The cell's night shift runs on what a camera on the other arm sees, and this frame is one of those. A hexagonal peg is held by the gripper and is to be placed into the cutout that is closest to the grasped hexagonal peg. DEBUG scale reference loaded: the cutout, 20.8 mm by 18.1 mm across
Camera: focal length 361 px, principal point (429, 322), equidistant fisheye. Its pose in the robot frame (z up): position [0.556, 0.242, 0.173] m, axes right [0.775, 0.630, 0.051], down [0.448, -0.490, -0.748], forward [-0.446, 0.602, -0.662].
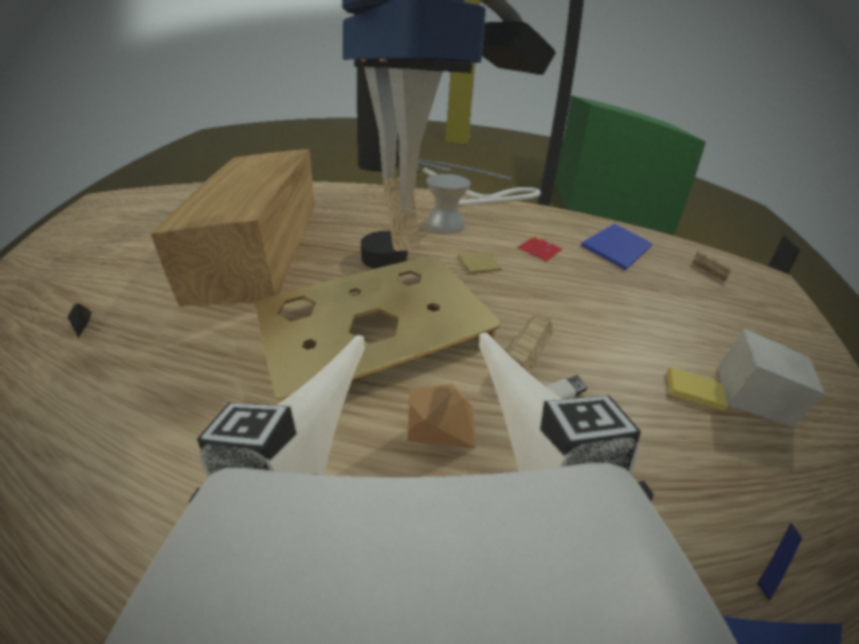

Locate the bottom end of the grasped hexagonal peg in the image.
(406, 247)
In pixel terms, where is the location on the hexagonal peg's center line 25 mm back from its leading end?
(402, 213)
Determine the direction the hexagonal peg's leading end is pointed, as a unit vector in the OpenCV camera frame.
[0.11, 0.90, 0.41]
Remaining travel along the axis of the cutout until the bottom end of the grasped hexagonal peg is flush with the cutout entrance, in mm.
24 mm
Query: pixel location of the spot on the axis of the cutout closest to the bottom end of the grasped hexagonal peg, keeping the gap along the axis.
(410, 250)
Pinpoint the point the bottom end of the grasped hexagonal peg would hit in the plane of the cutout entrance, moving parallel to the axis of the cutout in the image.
(406, 274)
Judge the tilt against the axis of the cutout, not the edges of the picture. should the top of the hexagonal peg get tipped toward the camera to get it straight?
yes
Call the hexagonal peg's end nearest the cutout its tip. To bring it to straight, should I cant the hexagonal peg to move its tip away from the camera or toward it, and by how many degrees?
Tip away from the camera, 17°
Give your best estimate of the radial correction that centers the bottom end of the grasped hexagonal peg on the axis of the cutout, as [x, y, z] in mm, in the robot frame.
[5.1, -2.2, 0.0]
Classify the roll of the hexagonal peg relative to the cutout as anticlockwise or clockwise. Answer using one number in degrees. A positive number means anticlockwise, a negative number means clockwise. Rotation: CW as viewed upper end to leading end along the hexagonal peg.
23
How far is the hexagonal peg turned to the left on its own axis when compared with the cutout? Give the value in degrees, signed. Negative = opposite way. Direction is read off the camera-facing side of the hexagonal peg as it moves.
-23
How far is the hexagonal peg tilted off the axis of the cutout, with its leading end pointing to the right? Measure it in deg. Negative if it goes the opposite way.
9
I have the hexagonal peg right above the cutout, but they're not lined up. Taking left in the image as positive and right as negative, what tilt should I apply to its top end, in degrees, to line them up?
-9°
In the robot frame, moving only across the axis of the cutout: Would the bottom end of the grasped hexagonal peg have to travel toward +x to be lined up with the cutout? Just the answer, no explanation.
yes
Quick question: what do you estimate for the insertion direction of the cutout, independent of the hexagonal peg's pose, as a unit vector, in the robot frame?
[0.00, 0.00, -1.00]
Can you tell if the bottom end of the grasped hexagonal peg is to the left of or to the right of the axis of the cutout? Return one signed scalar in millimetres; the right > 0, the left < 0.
-2
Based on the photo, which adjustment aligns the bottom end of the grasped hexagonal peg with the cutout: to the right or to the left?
right
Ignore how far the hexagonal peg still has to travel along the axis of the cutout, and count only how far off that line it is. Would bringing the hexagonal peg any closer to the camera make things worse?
No
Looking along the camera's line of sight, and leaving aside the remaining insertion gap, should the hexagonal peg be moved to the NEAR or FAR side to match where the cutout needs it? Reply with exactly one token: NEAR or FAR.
NEAR
